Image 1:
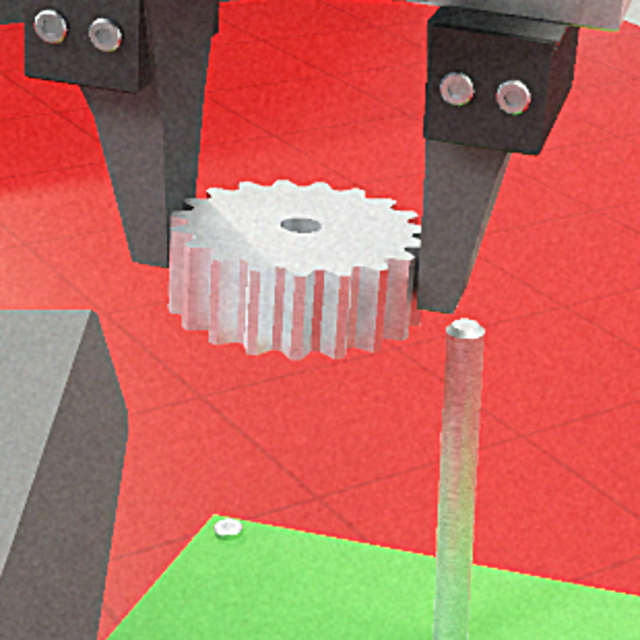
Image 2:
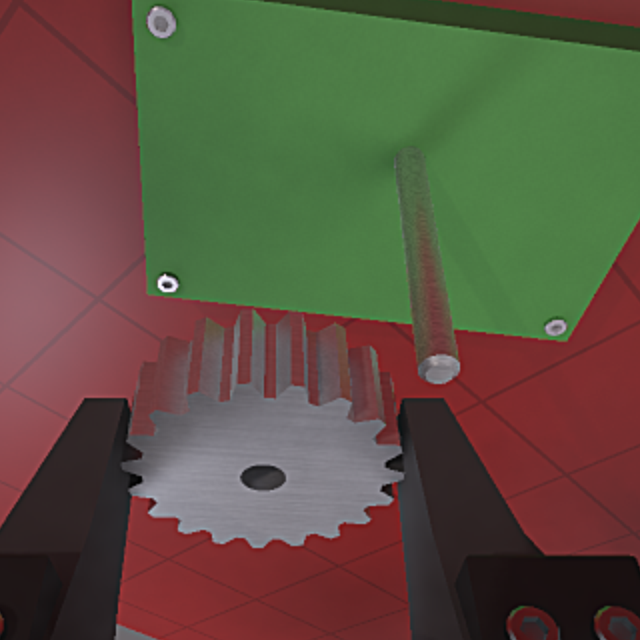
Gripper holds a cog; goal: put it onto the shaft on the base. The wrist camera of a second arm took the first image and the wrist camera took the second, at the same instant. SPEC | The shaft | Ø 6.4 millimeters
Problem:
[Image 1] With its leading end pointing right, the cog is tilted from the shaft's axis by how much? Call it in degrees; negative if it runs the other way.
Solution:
-3
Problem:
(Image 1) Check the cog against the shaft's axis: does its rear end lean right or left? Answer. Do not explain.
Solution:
Right
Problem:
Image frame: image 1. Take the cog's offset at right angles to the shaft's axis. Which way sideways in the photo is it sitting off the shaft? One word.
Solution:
left
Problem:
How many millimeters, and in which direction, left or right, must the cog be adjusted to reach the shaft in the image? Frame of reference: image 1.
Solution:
27.2 mm, right
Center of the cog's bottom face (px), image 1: (296, 304)
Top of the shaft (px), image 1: (465, 324)
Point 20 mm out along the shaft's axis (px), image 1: (471, 209)
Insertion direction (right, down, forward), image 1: [-0.07, 0.91, 0.41]
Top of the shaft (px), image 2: (439, 374)
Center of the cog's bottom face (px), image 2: (264, 406)
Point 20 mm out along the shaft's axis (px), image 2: (455, 484)
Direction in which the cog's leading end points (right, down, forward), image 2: [0.00, -0.75, 0.66]
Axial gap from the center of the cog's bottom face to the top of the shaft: 2.7 mm
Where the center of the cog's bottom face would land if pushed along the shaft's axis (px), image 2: (265, 393)
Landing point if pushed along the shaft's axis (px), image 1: (296, 319)
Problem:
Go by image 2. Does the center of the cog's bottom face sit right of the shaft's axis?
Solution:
No
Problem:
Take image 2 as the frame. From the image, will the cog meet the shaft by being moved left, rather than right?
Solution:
No
